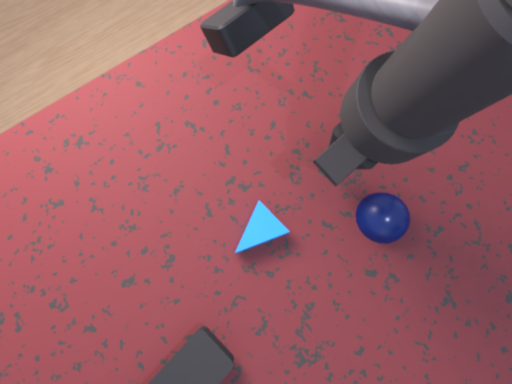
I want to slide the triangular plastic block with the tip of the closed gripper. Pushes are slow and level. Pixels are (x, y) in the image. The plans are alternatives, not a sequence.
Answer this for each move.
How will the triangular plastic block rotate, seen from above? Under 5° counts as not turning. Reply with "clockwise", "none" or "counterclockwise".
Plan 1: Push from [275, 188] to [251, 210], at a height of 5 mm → counterclockwise
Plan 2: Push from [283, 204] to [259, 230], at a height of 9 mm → none
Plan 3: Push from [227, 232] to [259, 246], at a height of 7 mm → counterclockwise
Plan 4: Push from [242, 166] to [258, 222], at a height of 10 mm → clockwise
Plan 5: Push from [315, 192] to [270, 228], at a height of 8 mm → clockwise
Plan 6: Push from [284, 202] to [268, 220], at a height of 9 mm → none
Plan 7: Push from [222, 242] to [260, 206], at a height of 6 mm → clockwise
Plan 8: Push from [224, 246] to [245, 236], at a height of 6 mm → counterclockwise
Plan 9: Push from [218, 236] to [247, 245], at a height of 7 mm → counterclockwise
